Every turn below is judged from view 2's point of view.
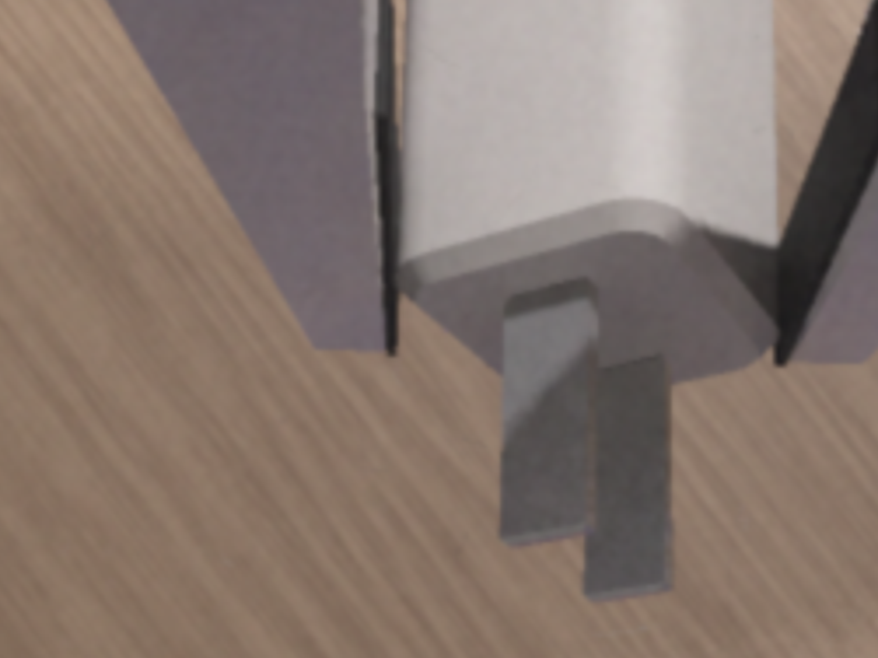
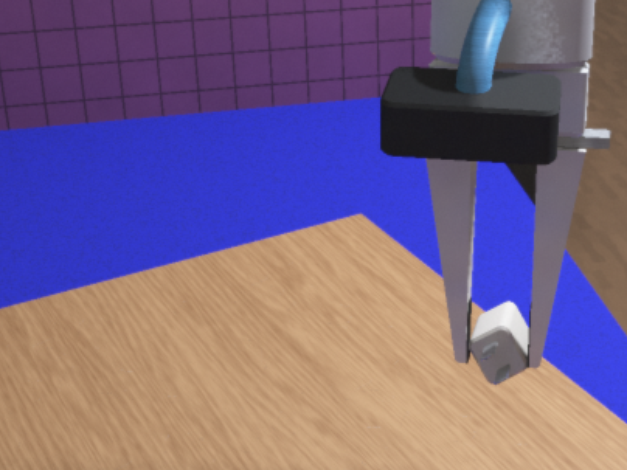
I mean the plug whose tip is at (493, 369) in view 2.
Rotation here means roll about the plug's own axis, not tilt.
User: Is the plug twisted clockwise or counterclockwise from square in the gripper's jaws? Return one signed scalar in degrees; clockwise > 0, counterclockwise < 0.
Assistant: -31
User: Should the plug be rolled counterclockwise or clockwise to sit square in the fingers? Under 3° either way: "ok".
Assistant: clockwise
